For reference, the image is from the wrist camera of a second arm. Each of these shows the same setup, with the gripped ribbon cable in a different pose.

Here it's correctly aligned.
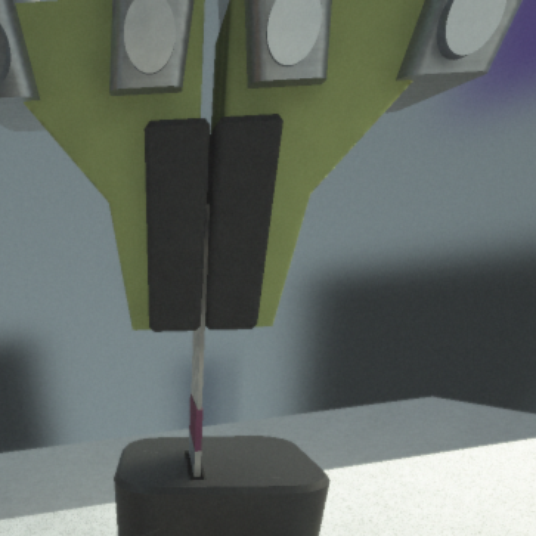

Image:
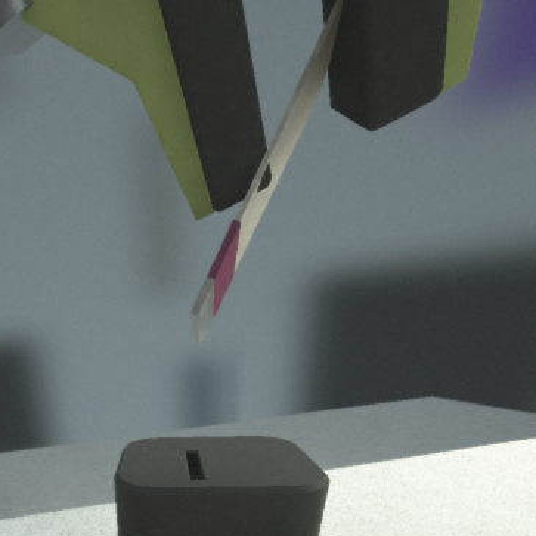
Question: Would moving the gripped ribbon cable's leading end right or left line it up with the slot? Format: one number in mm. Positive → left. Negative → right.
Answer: -0.3
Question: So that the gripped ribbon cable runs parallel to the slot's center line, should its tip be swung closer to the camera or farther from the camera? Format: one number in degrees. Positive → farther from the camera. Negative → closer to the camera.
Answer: 15
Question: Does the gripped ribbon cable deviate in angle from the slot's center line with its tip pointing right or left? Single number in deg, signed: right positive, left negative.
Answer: -26
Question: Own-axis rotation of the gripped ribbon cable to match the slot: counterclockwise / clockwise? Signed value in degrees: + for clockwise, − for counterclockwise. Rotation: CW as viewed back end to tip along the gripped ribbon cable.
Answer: -10
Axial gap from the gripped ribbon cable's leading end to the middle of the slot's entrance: 19.9 mm

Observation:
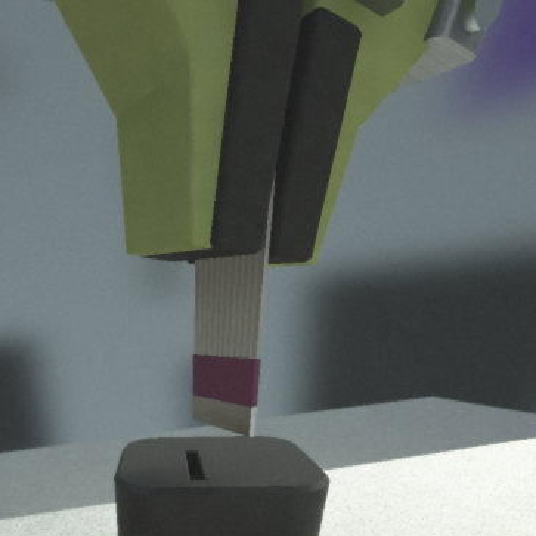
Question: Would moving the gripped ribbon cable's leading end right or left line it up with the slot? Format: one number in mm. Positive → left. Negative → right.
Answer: 4.0
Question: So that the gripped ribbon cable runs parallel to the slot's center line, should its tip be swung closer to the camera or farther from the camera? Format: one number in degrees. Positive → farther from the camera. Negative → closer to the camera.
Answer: 0
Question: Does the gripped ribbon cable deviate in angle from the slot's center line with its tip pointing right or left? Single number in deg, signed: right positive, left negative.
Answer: 1
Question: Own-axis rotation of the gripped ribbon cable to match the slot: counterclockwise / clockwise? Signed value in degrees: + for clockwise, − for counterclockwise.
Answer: 30
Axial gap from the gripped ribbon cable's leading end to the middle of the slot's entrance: 6.6 mm

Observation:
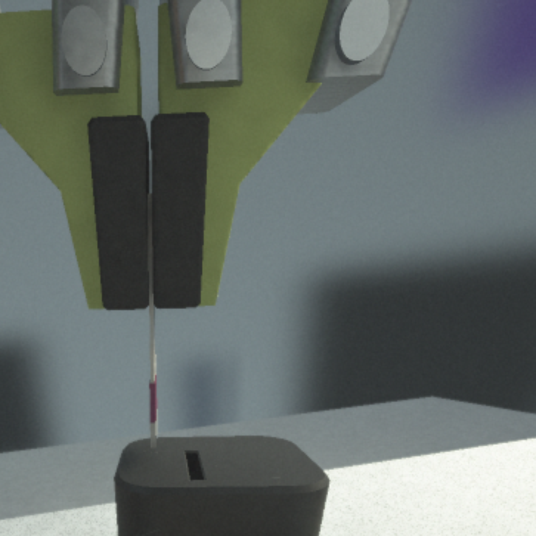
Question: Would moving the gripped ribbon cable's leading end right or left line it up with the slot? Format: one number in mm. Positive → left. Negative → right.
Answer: -7.0
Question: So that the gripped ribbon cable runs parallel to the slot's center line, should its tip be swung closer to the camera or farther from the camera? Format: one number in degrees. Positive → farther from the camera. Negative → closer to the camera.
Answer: 0
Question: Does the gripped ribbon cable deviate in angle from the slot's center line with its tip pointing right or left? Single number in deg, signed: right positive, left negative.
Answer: 0
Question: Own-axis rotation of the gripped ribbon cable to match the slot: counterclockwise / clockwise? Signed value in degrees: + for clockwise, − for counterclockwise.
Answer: 0
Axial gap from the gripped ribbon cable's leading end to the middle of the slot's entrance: 2.8 mm

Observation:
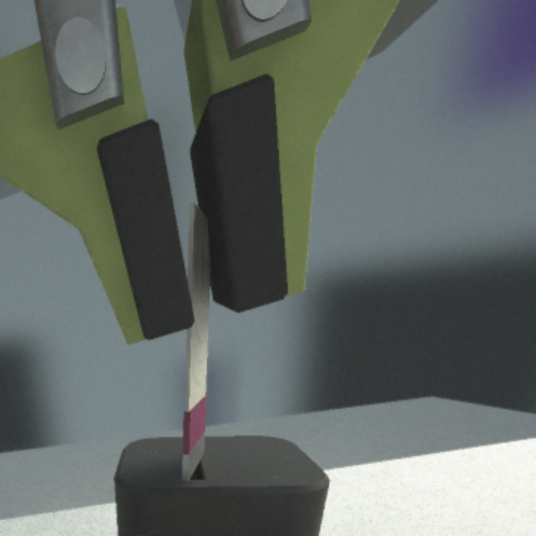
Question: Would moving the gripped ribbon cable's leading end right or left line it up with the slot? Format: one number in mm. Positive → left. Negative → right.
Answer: 0.0
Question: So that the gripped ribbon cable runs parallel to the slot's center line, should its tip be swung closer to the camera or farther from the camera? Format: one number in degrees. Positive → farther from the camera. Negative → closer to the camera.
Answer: 0
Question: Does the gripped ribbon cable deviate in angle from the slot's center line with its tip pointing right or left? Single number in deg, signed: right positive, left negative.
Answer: 0
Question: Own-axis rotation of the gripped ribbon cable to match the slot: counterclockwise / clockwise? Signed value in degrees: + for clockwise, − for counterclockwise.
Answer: -14
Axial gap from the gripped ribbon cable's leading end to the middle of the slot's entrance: 0.2 mm

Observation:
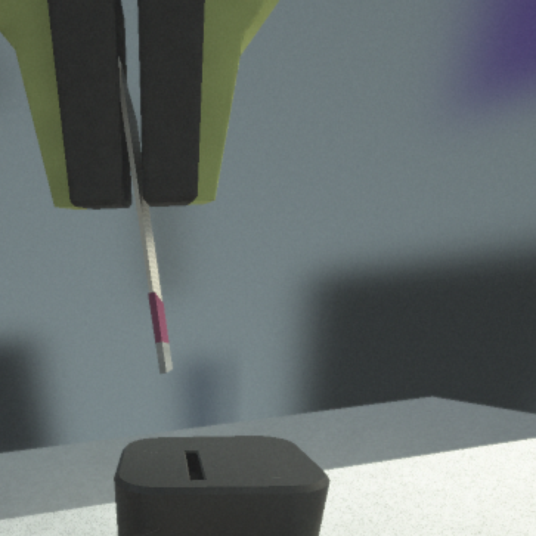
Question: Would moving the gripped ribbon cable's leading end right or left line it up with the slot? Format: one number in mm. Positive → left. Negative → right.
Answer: -4.6
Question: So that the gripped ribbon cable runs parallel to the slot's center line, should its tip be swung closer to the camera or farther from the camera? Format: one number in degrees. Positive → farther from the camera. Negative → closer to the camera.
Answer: 4
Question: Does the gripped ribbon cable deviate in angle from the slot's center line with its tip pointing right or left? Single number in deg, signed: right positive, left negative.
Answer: 9
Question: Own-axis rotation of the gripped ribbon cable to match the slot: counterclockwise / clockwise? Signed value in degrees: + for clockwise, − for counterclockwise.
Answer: -5
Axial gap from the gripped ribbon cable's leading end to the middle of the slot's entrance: 14.2 mm

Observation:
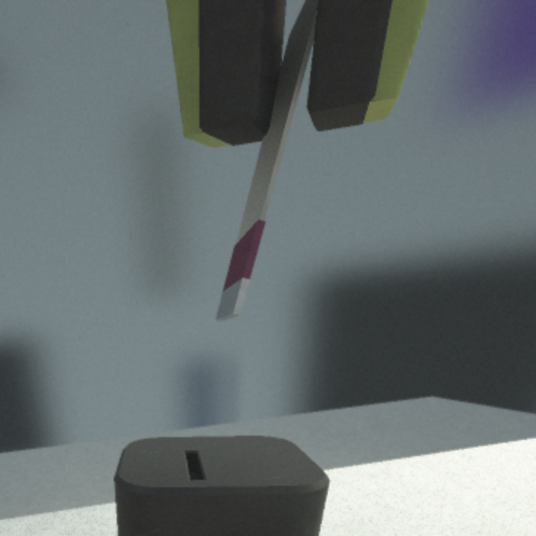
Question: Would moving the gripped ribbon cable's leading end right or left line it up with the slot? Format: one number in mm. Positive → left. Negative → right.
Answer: 4.0
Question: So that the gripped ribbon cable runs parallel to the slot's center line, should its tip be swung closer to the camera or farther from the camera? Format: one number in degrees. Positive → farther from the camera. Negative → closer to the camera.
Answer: 5
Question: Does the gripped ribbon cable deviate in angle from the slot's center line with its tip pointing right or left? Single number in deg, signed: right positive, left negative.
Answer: -13
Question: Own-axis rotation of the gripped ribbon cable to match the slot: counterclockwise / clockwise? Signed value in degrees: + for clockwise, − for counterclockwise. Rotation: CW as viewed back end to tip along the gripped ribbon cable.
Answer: 2
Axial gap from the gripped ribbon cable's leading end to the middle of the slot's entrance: 21.3 mm
